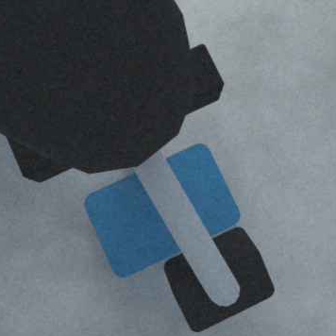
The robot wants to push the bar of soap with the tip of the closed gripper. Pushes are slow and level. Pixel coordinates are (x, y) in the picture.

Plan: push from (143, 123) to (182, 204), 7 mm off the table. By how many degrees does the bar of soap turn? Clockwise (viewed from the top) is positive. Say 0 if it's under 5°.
20
